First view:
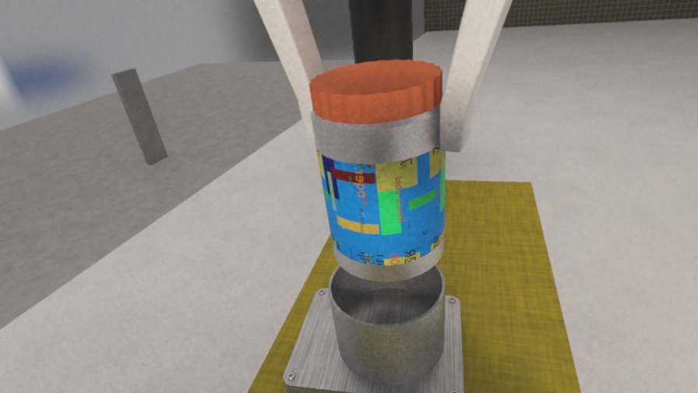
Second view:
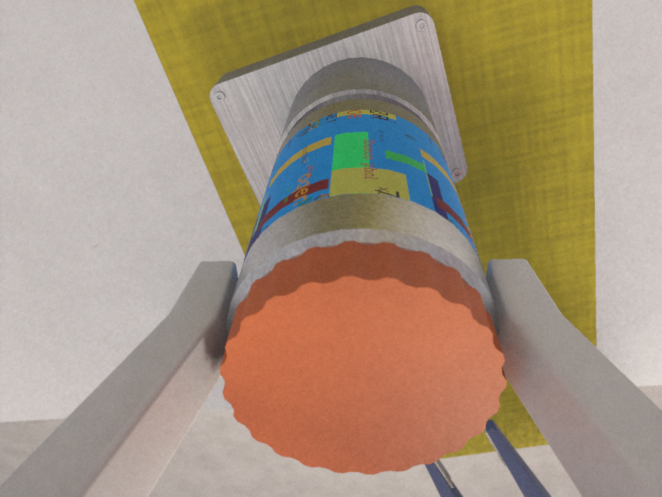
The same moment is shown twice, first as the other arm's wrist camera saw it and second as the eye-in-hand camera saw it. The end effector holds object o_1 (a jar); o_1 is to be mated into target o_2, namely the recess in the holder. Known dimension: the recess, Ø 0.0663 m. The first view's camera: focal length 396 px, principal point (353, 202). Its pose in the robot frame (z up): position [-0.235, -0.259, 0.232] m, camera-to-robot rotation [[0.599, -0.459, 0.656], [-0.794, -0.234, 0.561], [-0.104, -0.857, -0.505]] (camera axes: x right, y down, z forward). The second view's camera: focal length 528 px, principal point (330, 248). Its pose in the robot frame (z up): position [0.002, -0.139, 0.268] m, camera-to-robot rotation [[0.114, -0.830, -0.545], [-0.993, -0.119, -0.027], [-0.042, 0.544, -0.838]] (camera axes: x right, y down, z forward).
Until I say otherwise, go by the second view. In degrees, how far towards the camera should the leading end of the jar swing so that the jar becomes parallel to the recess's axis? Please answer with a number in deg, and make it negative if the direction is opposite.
-1

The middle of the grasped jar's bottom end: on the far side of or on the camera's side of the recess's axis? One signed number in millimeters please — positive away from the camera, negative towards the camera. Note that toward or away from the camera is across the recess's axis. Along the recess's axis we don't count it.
-6.6

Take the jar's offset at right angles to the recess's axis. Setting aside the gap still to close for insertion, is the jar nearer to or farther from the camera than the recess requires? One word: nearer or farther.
nearer

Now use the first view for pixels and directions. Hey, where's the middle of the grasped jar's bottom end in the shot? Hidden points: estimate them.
(388, 246)

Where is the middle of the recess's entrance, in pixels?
(385, 281)

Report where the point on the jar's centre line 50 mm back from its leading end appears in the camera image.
(382, 170)

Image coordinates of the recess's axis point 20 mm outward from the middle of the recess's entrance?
(383, 255)

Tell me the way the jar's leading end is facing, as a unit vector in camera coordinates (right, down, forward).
[0.11, 0.85, 0.51]

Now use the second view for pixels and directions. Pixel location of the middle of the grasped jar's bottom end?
(359, 182)

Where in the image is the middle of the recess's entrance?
(359, 174)

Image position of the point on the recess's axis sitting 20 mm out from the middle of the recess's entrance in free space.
(359, 196)

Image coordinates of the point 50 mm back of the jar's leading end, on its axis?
(360, 260)

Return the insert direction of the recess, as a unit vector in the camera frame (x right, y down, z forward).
[0.04, -0.54, 0.84]

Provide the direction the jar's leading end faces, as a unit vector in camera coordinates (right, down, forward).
[0.04, -0.55, 0.83]

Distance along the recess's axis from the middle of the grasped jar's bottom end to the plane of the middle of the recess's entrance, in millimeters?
21.5 mm

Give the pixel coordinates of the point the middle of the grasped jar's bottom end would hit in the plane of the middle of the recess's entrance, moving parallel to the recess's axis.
(359, 159)

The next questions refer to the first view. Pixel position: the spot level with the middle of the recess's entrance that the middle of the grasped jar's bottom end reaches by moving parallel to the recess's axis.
(390, 274)
